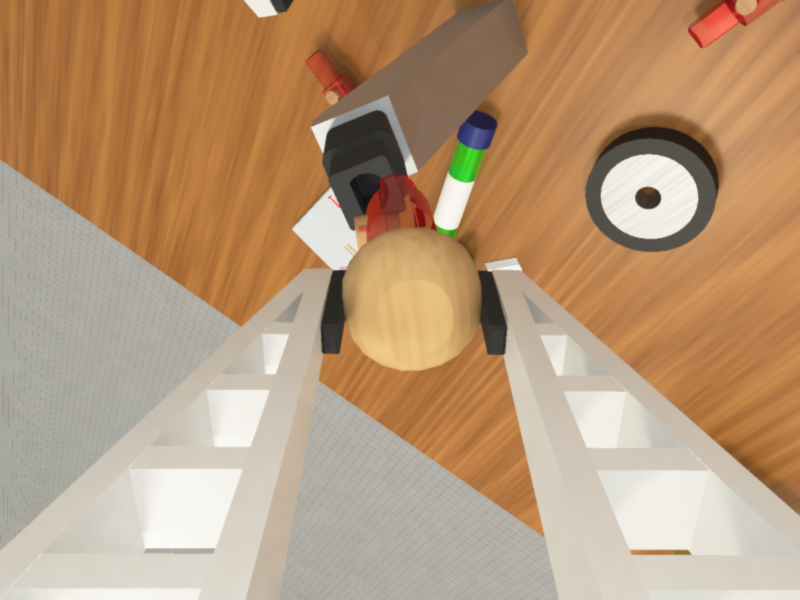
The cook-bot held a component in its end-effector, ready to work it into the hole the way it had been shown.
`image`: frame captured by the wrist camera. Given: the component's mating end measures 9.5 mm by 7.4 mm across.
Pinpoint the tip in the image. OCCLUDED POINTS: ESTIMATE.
(395, 195)
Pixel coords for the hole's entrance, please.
(367, 194)
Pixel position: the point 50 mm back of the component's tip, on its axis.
(412, 303)
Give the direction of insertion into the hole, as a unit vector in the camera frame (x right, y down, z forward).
[-0.06, -0.45, 0.89]
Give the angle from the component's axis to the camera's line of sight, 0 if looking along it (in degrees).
18 degrees
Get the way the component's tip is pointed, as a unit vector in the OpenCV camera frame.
[-0.06, -0.45, 0.89]
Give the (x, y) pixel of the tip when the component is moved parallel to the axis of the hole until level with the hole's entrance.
(391, 171)
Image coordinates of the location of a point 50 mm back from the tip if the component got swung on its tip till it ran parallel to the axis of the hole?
(412, 303)
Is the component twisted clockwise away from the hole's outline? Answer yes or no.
Yes
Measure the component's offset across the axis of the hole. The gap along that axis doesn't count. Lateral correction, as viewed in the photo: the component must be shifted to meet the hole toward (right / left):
Left
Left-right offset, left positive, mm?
-5.9 mm
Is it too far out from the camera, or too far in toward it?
Too far in toward the camera, 4.7 mm.
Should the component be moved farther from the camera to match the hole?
Yes
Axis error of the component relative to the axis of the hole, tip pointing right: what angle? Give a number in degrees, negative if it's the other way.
0
